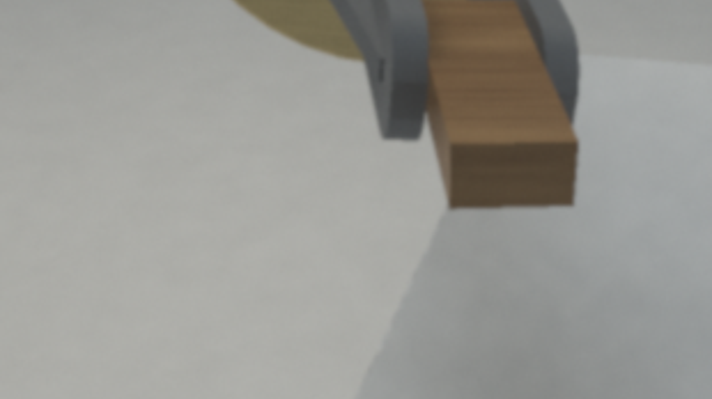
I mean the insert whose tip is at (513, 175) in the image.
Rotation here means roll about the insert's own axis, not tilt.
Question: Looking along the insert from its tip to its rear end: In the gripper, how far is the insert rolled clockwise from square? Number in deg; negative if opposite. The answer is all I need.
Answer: -5
